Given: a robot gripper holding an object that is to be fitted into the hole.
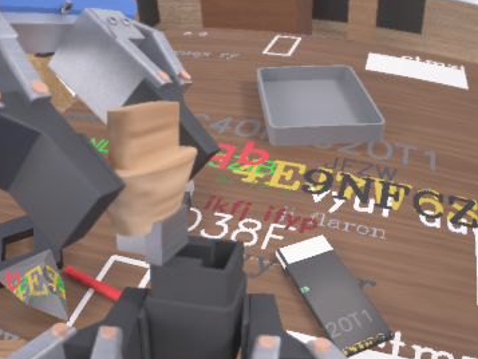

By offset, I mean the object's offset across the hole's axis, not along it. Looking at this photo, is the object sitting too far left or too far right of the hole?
It's sitting too far left.

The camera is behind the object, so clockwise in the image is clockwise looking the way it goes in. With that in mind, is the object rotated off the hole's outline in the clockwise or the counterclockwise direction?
It's rotated off in the clockwise direction.

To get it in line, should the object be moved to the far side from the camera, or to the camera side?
To the far side from the camera, 3.3 mm.

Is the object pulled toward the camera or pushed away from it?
pulled

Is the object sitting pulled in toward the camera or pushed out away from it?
Pulled in toward the camera, 3.3 mm.
